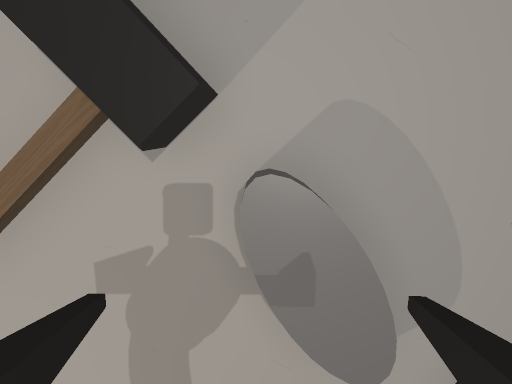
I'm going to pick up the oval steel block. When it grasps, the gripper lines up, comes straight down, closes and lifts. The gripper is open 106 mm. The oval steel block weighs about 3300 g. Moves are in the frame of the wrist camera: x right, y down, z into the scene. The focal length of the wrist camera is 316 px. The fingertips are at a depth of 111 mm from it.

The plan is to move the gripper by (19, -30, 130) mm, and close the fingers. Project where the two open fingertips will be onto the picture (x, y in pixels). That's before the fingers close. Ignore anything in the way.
(211, 201) and (350, 202)

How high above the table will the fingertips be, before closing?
17 mm

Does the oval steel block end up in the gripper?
No.

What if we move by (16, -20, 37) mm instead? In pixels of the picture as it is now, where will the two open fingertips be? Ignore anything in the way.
(178, 229) and (404, 231)

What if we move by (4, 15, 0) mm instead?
(118, 341) and (420, 344)
